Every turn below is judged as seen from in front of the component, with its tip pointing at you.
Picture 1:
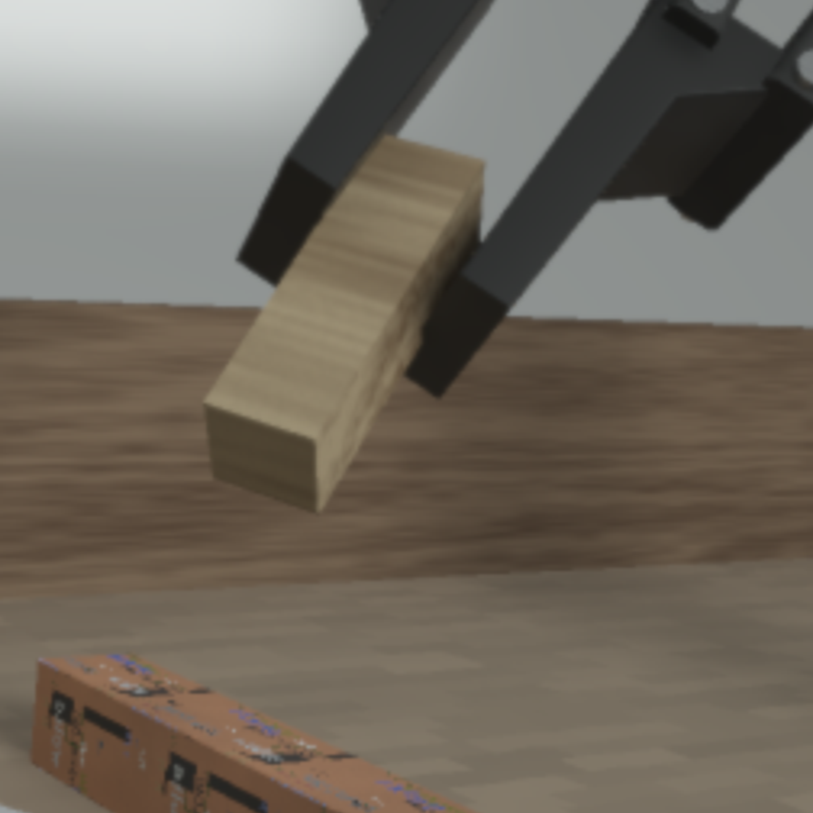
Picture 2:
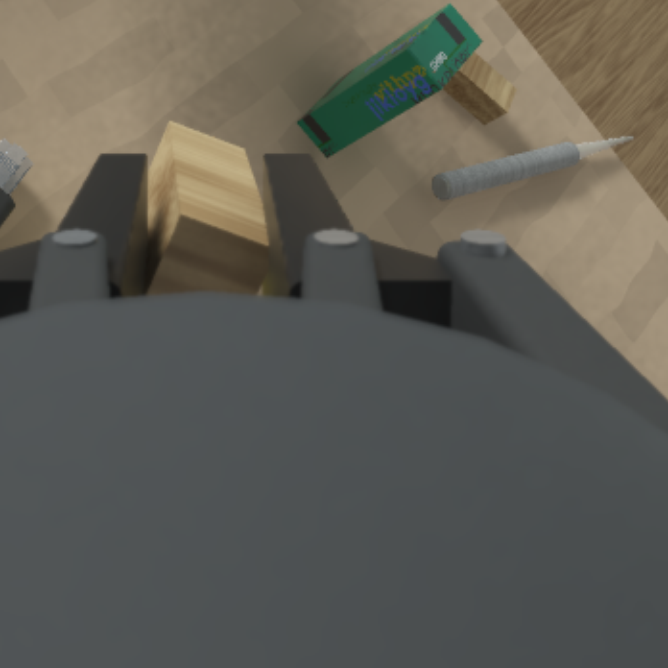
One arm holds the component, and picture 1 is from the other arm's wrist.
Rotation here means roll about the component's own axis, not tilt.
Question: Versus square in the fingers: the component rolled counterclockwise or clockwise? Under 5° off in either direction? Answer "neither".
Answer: Counterclockwise
